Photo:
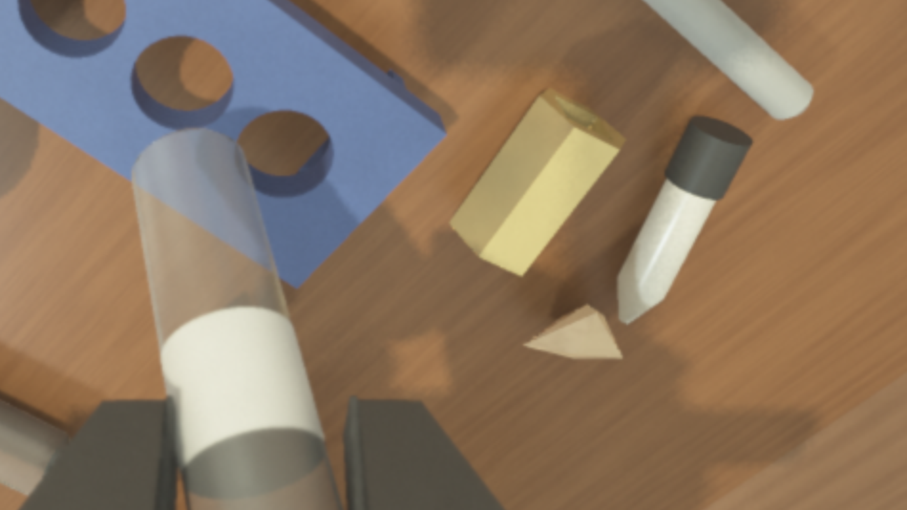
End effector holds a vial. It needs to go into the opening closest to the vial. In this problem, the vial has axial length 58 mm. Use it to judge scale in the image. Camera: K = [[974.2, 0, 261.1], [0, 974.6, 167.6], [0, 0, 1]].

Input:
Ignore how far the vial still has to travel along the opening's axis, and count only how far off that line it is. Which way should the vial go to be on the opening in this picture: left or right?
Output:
left
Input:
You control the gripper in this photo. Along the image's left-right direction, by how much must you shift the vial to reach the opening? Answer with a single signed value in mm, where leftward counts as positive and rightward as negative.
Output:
+3 mm
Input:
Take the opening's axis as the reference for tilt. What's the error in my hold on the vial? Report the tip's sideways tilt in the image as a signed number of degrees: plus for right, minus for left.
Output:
-15.1°
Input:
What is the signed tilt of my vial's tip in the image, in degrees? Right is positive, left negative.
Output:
-15.1°
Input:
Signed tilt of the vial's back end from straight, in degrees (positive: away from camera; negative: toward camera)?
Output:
+16.3°
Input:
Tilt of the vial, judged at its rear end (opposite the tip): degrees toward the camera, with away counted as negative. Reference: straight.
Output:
-16.3°
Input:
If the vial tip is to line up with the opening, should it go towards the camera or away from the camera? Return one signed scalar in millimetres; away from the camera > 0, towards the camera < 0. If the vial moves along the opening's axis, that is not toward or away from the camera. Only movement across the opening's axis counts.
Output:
0
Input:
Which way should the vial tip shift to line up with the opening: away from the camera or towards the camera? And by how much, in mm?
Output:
0 mm
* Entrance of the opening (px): (182, 84)
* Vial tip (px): (188, 165)
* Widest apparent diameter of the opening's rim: 104 px
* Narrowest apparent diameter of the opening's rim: 94 px
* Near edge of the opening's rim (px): (189, 36)
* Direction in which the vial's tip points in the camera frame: [-0.21, -0.72, 0.66]
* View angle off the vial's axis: 47.4 degrees
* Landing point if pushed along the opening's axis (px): (198, 87)
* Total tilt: 22.1 degrees
